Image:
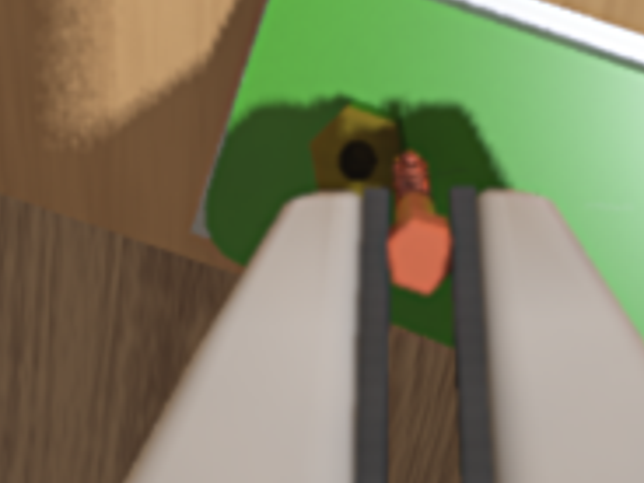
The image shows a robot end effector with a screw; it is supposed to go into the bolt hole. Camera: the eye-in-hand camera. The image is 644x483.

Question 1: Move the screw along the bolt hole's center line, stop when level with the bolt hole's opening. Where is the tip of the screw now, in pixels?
(418, 152)
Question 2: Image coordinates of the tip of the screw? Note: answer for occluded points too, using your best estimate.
(409, 170)
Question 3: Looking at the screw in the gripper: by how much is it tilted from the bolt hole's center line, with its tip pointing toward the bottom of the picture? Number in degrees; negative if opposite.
-11
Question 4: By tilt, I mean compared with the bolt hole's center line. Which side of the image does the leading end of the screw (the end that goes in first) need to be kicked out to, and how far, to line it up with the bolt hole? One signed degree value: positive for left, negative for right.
-7°
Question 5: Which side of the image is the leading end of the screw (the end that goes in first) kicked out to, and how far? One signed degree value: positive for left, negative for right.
7°
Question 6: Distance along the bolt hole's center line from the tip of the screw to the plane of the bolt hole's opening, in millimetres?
Can't tell exactly from nearly end-on: probably 5 to 20 mm. A side view would help.
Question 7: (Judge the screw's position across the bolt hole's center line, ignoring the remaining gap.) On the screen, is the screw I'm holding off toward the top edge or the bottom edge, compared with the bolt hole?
top
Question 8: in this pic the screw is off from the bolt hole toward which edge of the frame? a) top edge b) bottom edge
a
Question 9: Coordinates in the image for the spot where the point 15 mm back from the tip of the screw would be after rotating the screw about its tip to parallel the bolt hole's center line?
(394, 203)
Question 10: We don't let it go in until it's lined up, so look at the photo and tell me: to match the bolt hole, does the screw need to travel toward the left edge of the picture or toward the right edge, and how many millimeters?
Toward the left edge, 5.7 mm
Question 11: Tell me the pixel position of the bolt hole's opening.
(357, 160)
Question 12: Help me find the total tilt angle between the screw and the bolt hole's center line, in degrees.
13°
